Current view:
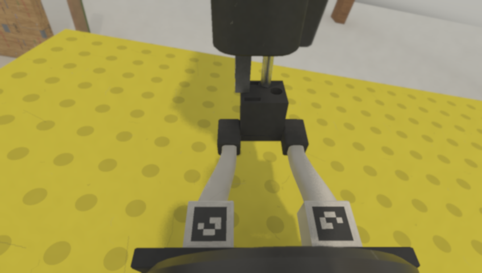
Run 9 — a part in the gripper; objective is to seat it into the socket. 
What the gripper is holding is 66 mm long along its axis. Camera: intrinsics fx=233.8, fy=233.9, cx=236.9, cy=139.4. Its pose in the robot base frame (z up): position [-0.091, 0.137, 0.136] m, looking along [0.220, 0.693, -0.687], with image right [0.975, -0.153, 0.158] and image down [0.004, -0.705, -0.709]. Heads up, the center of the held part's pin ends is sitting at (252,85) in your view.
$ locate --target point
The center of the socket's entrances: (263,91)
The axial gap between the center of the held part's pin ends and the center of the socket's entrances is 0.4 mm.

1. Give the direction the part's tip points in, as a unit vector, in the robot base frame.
[0.13, -0.04, -0.99]

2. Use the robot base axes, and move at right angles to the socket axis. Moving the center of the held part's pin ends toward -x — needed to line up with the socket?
No

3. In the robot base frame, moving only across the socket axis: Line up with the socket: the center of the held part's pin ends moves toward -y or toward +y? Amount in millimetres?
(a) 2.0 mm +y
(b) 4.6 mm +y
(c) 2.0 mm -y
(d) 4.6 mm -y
d

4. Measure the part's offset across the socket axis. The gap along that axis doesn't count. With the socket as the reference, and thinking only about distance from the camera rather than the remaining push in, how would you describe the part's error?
Further from the camera than the target

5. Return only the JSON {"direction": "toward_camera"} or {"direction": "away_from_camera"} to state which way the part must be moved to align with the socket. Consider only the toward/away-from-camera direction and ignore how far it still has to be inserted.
{"direction": "toward_camera"}

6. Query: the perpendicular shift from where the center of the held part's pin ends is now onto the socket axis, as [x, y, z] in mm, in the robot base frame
[3.9, -4.6, 0.6]

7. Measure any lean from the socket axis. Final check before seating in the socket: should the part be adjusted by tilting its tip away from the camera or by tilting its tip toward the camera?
It should be adjusted by tilting its tip 3° away from the camera.

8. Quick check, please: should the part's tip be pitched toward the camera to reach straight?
No

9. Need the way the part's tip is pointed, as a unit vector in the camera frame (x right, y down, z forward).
[-0.02, 0.73, 0.68]

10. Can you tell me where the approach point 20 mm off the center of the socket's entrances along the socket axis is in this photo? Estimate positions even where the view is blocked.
(267,47)

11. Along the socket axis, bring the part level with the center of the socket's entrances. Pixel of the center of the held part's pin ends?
(252,86)

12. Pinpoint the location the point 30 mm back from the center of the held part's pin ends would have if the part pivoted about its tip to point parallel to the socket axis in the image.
(257,15)
